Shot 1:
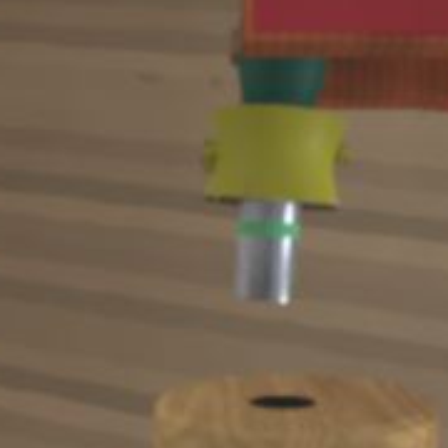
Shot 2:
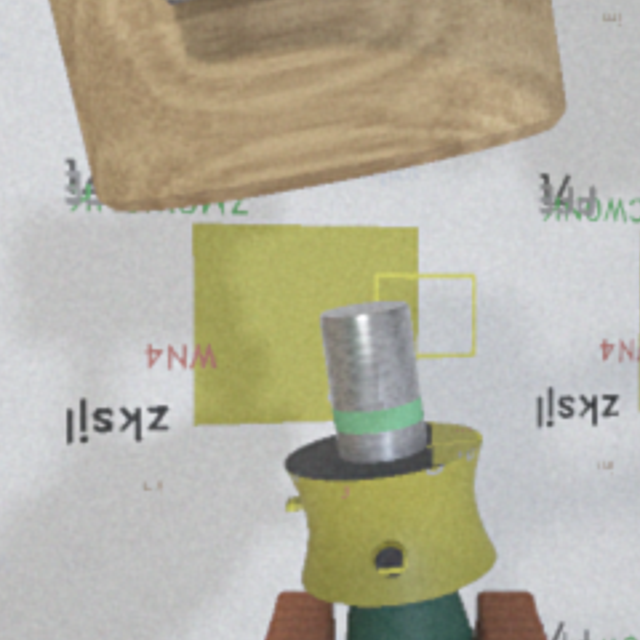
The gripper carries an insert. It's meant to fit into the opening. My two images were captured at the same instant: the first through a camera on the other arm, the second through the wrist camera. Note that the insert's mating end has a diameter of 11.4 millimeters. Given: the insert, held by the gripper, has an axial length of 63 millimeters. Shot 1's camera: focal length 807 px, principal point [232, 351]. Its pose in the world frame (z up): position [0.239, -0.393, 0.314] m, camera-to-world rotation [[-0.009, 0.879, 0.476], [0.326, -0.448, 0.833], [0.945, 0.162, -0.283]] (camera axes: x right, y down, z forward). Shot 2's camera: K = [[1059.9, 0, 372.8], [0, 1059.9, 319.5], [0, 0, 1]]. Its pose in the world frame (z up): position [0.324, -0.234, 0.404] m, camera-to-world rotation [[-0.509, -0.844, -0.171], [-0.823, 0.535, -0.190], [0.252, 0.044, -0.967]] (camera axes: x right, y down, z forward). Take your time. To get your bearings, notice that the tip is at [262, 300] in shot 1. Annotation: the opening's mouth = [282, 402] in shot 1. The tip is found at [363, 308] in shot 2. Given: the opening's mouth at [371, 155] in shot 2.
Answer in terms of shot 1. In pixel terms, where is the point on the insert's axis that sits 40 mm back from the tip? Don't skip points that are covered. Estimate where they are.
[280, 84]
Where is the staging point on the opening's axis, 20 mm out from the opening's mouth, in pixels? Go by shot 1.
[283, 295]
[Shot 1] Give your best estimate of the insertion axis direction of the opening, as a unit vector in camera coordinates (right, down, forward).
[0.00, 0.99, 0.15]
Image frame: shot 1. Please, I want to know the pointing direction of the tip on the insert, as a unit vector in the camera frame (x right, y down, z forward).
[-0.08, 0.99, 0.10]
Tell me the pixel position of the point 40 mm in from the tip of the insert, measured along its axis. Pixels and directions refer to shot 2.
[404, 609]
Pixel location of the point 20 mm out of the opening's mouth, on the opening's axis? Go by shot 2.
[402, 318]
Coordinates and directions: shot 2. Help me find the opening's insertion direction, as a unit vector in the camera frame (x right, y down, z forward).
[-0.18, -0.96, -0.21]
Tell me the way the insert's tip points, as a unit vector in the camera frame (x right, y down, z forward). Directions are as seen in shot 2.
[-0.13, -0.98, -0.14]
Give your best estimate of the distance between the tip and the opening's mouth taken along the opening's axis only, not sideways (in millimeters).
19 mm
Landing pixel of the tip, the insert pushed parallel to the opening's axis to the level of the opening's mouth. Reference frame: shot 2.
[335, 160]
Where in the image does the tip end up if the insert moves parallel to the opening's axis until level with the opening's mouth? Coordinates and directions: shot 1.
[262, 397]
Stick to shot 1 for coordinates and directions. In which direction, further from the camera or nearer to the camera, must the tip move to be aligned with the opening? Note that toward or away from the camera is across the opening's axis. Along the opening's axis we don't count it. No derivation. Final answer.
Nearer
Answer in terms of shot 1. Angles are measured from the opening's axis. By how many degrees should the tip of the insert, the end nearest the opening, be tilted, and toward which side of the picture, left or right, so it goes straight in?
4.3° to the right
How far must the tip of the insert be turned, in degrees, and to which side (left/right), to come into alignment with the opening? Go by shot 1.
4.3 degrees, right
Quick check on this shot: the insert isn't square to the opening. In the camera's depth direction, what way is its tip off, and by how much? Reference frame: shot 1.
Toward the camera, 3.1°
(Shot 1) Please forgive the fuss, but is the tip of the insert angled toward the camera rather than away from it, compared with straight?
Yes
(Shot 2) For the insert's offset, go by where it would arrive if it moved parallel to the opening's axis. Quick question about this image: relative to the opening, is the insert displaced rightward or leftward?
It's displaced leftward.
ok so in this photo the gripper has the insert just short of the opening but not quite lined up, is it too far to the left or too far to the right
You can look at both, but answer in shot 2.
too far to the left
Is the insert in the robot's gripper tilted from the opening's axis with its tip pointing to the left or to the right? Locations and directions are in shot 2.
Right
